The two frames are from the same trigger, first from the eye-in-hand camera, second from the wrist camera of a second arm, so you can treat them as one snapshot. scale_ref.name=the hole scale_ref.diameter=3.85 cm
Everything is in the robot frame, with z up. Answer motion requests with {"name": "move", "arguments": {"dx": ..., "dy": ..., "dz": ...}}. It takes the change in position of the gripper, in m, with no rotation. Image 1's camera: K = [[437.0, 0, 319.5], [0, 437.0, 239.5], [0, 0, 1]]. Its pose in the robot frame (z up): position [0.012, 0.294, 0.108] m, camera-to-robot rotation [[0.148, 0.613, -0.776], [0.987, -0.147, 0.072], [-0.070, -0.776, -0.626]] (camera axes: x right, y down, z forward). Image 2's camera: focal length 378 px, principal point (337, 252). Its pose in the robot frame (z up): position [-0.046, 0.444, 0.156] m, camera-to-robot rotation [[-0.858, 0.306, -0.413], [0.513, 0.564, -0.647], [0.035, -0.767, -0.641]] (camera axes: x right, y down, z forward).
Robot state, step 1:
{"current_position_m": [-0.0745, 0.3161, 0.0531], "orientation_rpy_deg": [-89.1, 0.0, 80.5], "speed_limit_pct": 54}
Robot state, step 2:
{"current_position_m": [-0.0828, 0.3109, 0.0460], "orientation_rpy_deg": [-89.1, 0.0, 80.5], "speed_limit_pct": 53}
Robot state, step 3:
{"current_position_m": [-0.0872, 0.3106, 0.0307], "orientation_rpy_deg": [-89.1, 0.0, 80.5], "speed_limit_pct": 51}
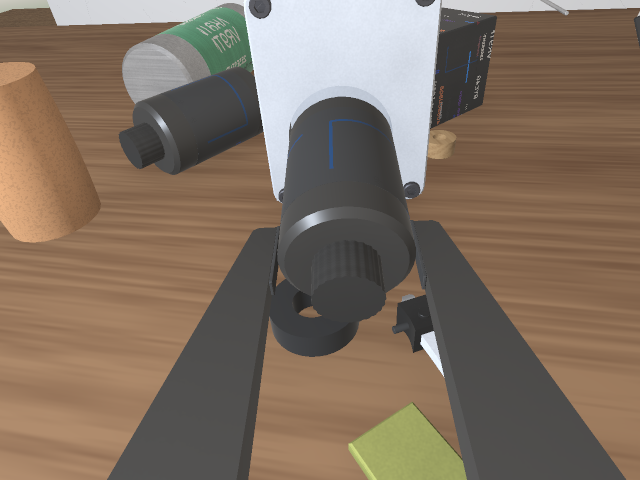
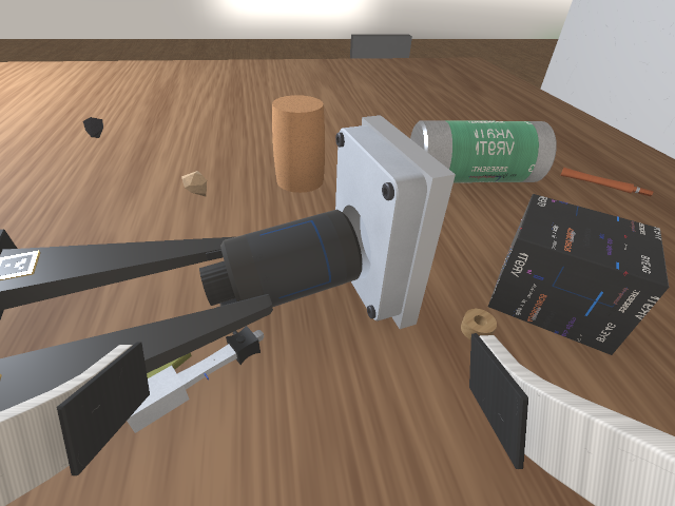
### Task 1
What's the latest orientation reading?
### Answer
[-89.1, 0.0, 80.5]

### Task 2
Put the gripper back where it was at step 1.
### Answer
{"name": "move", "arguments": {"dx": 0.0127, "dy": 0.0055, "dz": 0.0224}}

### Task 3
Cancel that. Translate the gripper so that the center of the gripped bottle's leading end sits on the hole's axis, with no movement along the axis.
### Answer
{"name": "move", "arguments": {"dx": 0.0000, "dy": 0.0000, "dz": 0.0004}}
